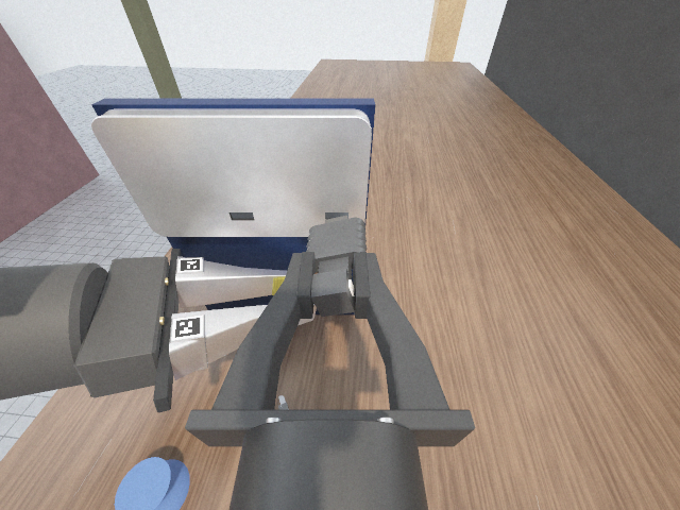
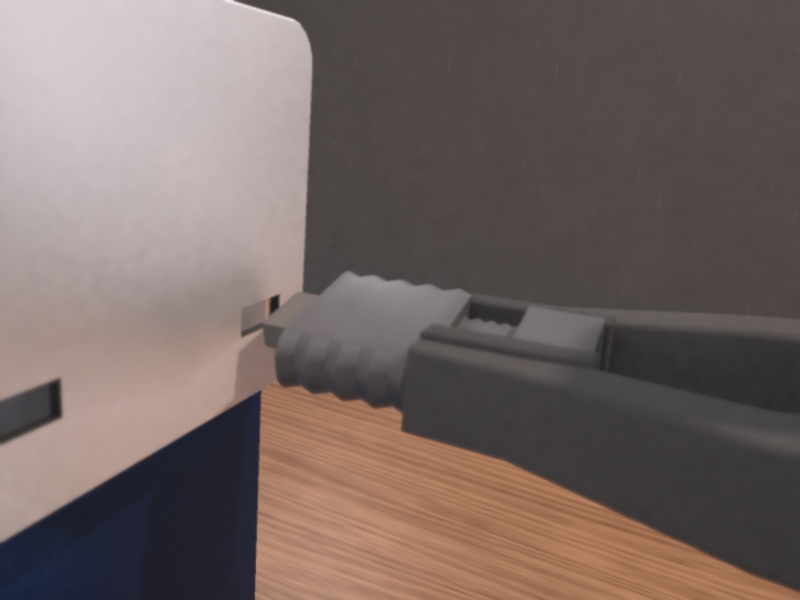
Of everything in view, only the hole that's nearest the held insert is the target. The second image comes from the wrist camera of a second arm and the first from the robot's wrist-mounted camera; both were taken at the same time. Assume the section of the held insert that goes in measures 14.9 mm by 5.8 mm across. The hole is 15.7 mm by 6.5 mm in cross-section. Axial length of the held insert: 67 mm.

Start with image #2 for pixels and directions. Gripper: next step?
Twist the held insert 16 deg clockwise, as seen from its rear end. Then slide it straight in.

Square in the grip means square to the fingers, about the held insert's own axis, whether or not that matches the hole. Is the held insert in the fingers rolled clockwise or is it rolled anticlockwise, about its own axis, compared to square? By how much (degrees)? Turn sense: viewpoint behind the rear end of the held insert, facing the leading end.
Anticlockwise, 16 deg
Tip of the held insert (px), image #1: (337, 220)
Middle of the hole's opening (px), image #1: (336, 216)
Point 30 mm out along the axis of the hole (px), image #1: (336, 246)
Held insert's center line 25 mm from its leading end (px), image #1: (336, 246)
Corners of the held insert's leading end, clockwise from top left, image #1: (325, 219), (346, 215), (348, 221), (328, 226)
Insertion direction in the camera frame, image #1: [0.00, -0.70, 0.72]
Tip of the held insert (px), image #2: (280, 318)
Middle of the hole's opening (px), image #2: (261, 315)
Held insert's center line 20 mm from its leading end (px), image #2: (363, 334)
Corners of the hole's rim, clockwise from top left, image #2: (241, 308), (279, 293), (278, 321), (240, 338)
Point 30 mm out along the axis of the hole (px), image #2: (386, 339)
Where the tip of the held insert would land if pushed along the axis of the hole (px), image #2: (261, 314)
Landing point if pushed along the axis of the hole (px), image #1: (337, 216)
